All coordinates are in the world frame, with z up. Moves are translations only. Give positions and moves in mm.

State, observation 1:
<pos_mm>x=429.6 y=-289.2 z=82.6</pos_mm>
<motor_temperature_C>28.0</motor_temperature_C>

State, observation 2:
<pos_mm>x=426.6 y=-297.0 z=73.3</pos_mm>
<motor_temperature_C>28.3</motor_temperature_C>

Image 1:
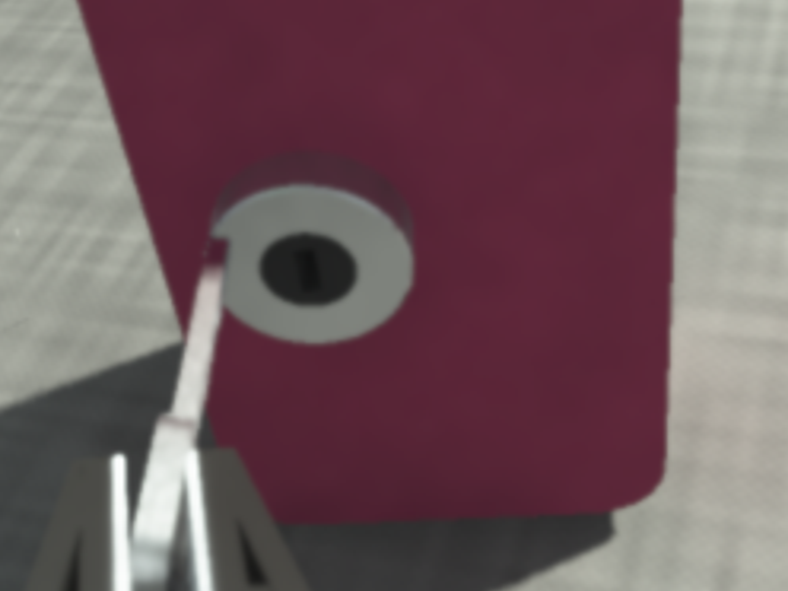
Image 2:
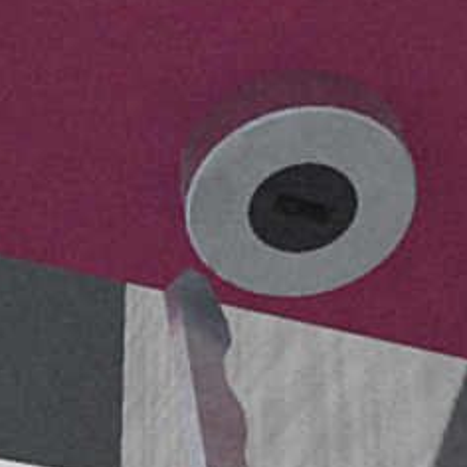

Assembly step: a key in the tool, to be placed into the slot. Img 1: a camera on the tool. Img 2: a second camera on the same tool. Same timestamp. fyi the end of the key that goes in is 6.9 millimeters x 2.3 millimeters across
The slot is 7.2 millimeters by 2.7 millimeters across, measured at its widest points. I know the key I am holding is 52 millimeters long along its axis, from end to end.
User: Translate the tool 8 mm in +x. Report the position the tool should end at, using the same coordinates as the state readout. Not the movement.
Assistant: x=434.6 y=-297.0 z=73.3

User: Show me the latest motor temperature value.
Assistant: 28.3 C

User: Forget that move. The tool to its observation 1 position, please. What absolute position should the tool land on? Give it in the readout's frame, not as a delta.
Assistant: x=429.6 y=-289.2 z=82.6
